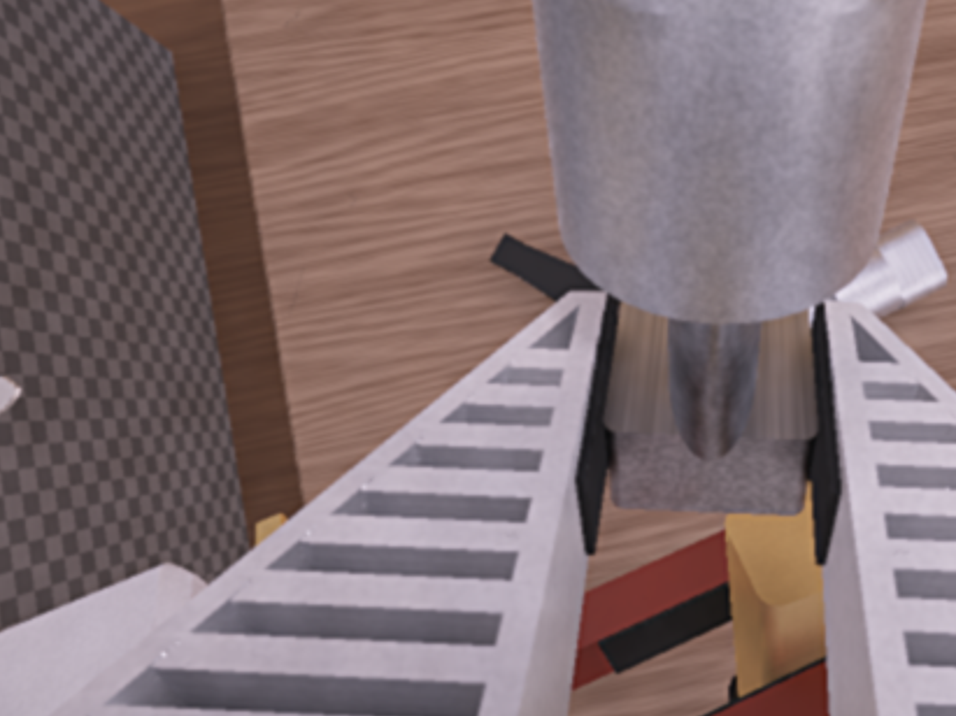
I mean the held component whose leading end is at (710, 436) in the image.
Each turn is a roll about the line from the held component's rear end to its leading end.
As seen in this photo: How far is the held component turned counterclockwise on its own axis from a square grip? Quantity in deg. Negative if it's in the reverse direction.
0
